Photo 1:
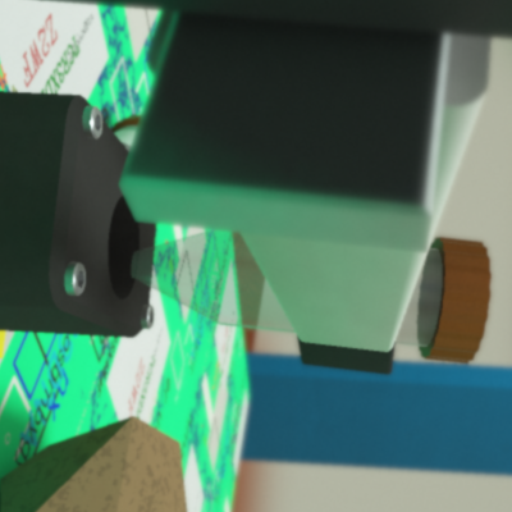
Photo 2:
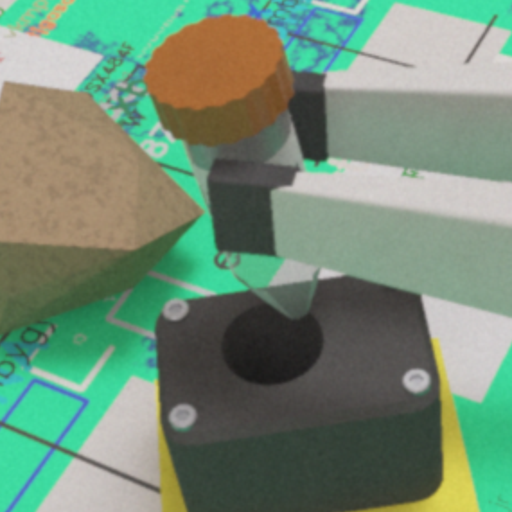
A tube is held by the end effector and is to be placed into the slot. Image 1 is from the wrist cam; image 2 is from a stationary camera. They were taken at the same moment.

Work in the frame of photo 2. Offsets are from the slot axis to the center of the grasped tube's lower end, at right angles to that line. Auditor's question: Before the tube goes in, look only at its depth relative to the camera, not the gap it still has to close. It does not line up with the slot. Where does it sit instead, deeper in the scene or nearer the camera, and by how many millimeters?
Deeper in the scene, 5 mm
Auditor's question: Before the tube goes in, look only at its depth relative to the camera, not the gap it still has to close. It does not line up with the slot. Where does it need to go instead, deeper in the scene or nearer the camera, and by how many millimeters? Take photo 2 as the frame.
Nearer the camera, 5 mm
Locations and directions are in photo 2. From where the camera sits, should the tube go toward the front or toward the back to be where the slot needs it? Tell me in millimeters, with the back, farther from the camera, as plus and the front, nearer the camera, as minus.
-5 mm
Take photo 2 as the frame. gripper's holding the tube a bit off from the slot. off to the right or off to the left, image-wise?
to the right
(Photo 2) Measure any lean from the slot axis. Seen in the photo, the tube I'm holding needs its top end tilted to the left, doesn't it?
No
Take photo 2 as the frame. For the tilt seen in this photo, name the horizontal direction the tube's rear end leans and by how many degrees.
Left, 6.5°
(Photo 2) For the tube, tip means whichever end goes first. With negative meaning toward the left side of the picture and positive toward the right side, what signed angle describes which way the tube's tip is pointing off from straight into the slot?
+6.5°
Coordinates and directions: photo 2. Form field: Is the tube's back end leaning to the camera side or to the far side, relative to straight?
The back end leans 2.5° to the far side.
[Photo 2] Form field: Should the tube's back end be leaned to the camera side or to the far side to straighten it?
The back end should be leaned 2.5° to the camera side.
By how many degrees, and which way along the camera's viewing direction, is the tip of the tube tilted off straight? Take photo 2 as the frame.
2.5° toward the camera
